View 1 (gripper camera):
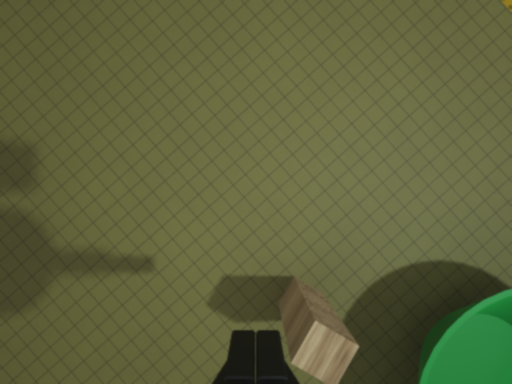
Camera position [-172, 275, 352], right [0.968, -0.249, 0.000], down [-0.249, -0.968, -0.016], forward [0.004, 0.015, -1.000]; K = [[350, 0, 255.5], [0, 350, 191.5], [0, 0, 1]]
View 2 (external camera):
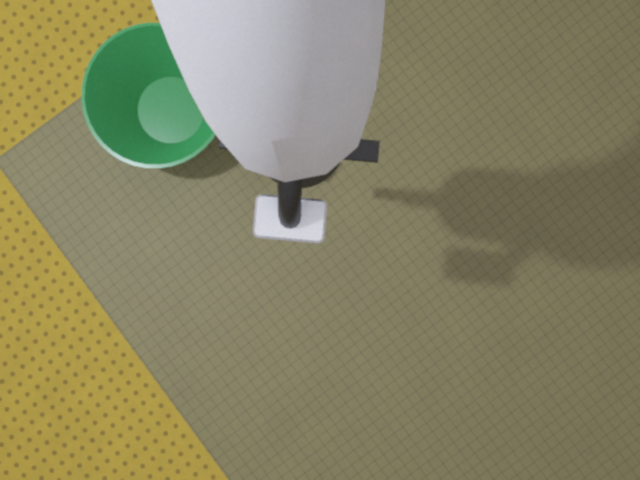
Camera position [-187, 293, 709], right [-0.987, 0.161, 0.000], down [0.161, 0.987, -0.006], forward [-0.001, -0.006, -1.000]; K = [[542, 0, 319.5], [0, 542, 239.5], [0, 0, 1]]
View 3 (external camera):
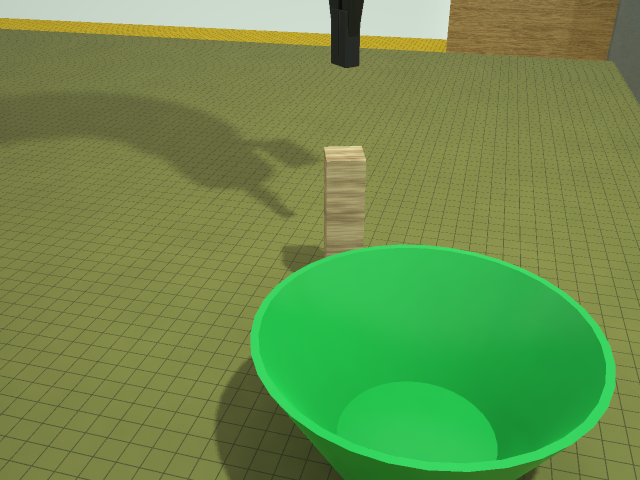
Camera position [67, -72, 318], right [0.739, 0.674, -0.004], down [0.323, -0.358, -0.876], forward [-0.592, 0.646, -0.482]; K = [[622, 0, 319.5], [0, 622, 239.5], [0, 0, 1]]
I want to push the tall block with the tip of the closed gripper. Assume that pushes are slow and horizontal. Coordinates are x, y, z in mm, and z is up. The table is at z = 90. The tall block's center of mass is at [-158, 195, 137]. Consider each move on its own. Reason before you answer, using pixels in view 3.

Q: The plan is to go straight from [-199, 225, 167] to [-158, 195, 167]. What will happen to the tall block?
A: Center of mass: [343, 224]
Path: [326, 151] to [344, 180]
The push is 77 mm up, and the edge of the base is 12 mm past the center of mass.
Tipping takes table friction over about 0.2, and most tables have more.
Answer: It starts to tip over.

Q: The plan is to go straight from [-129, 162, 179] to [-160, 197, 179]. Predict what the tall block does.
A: Center of mass: [343, 224]
Path: [345, 193] to [344, 160]
The push is 89 mm up, and the edge of the base is 13 mm past the center of mass.
Tipping takes table friction over about 0.1, and most tables have more.
Answer: It starts to tip over.
